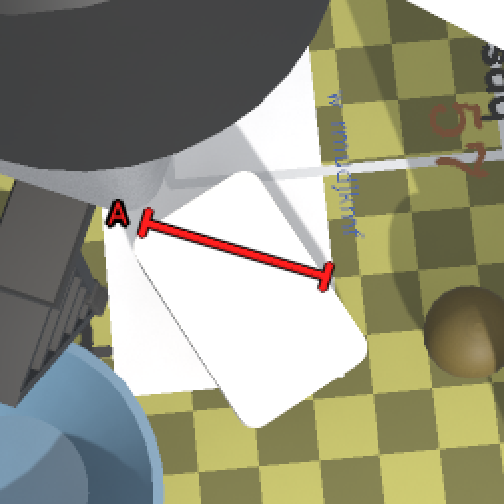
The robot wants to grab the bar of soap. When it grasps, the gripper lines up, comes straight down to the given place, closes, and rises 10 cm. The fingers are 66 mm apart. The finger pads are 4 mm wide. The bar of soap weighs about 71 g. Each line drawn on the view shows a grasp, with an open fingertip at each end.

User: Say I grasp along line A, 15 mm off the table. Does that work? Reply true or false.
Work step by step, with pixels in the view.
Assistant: Open fingertips: (145, 222) and (325, 276)
Way in: a finger hits the bar of soap at (326, 281).
Answer: false
